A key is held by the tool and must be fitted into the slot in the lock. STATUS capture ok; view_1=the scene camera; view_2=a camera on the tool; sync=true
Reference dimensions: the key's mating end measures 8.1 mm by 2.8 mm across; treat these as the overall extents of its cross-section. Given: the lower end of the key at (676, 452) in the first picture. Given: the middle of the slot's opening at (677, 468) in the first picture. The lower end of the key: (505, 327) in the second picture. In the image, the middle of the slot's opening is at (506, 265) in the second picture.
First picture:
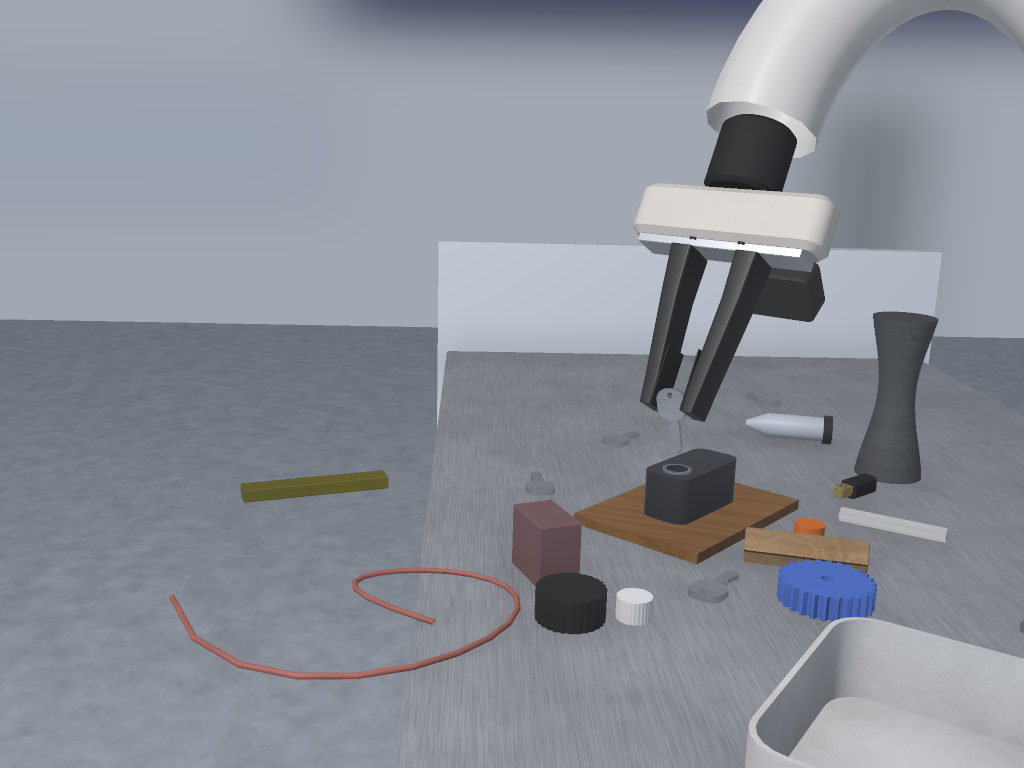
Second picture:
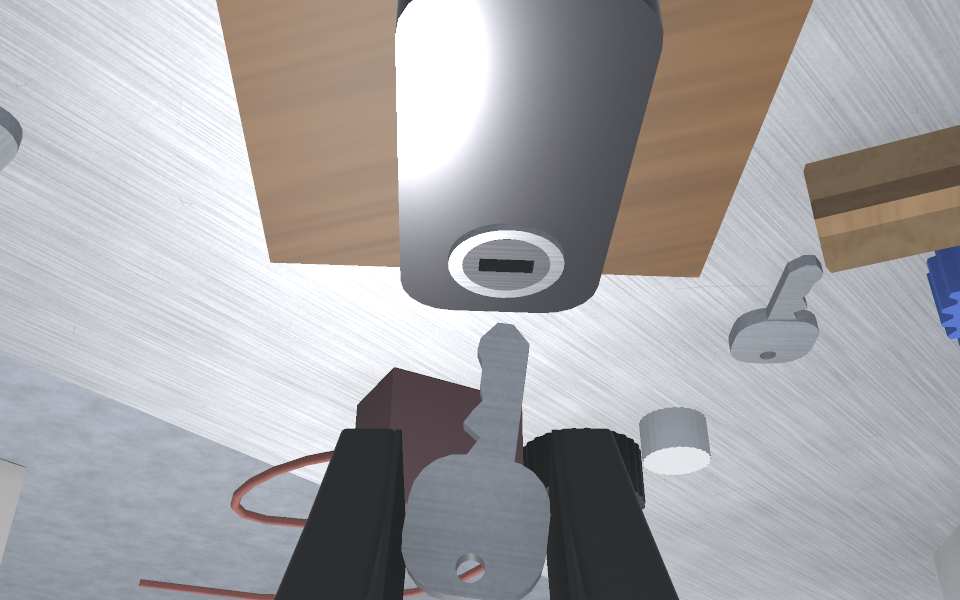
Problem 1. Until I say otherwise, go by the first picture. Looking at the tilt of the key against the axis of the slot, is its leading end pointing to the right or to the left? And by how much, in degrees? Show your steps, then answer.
Leading end at (676, 452)
30 mm back along its center line: (672, 406)
If it were straight, that would be at (679, 406)
The difference has a component of 7.3 px to the left
At about 1.61 px/mm, that's 7.3 / 1.61 = 4.5 mm
Its back end leans asin(4.5 / 30) = 9° that way, so its leading end points to the right
So: Right, 9°
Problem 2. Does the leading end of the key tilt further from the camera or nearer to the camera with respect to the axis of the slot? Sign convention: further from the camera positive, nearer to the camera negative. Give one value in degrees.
0
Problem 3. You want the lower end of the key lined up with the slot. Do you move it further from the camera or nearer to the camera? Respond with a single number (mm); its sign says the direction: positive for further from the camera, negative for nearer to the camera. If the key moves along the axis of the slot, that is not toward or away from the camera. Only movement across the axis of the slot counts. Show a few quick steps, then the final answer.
The first picture: leading end at (676, 452), slot at (677, 468)
The second picture: leading end at (505, 327), slot at (506, 265)
Let g be the gap along the axis, d the offset away from the first picture's camera, and s the offset to the right in the first picture
s ≈ -0.8 mm
In the first picture it looks 9.9 mm out along the axis: 0.95 g + 0.31 d = 9.9
In the second picture it looks 9.6 mm out along the axis: 0.81 g - 0.52 d - 0.26 s = 9.6
Solving: g = 10.8 mm, d = -1.2 mm
So: 1.2
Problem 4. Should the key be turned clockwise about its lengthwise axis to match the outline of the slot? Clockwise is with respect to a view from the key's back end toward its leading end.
Yes
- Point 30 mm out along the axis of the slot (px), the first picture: (680, 423)
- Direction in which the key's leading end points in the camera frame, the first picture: [0.12, 0.97, 0.21]
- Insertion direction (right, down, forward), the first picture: [-0.03, 0.97, 0.24]
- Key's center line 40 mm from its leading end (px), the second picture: (468, 587)
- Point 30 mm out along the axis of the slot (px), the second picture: (508, 436)
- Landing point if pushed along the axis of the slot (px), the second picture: (504, 270)
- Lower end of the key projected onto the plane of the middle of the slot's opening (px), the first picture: (675, 468)
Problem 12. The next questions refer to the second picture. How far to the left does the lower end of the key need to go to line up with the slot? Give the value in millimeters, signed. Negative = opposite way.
-0.2
